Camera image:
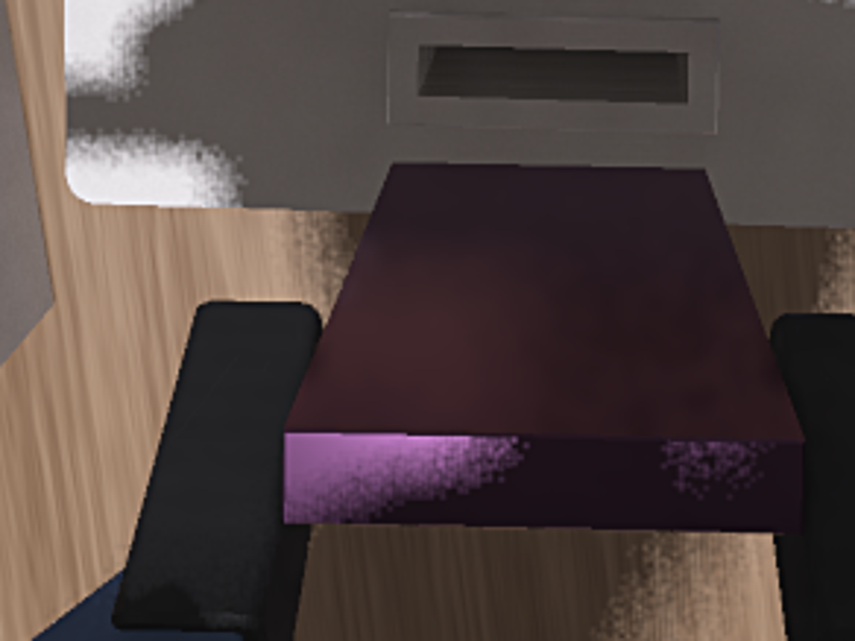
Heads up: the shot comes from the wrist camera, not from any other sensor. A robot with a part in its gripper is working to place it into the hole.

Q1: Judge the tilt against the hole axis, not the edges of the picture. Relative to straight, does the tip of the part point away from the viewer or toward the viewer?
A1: away
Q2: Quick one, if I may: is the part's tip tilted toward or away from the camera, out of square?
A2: Away
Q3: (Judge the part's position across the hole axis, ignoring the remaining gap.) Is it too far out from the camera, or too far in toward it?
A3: Too far out from the camera, 6.1 mm.
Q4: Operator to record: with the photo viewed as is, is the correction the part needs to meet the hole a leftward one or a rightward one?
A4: Leftward
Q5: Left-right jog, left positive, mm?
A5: 0.6 mm
